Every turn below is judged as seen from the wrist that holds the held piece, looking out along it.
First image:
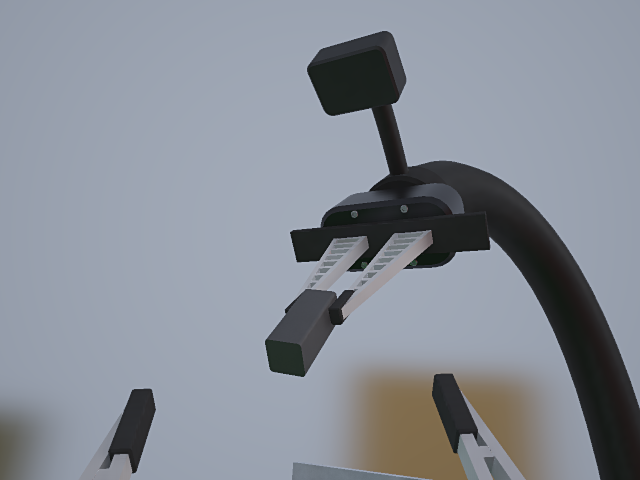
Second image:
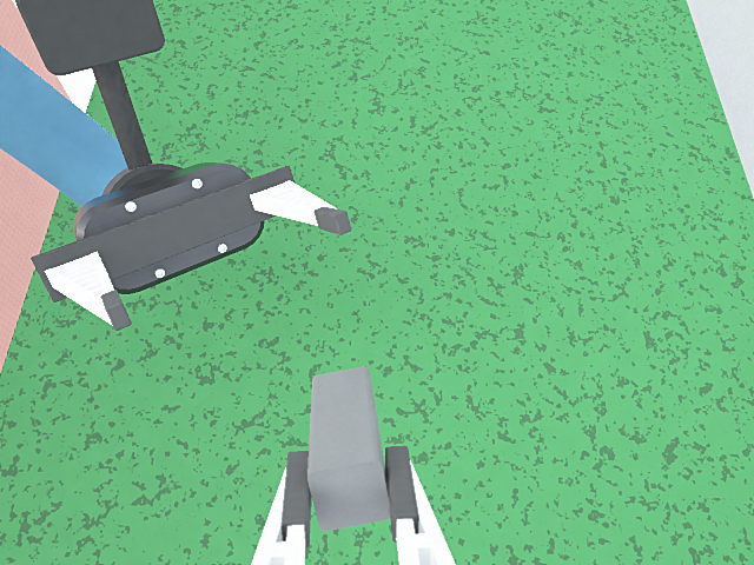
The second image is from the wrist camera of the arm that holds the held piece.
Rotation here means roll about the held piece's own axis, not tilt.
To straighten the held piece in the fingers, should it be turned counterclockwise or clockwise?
clockwise

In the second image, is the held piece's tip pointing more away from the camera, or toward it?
away
